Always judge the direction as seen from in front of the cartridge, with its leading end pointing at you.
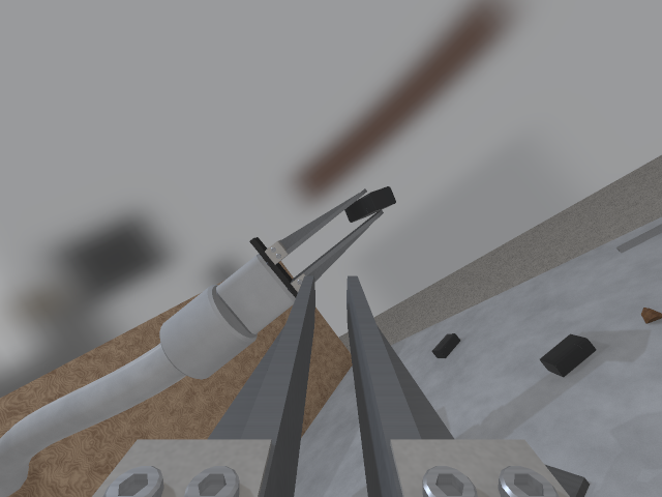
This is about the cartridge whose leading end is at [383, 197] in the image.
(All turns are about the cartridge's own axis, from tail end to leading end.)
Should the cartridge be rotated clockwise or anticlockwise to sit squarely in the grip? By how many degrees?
16° anticlockwise

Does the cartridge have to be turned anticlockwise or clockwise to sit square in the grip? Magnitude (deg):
16° anticlockwise
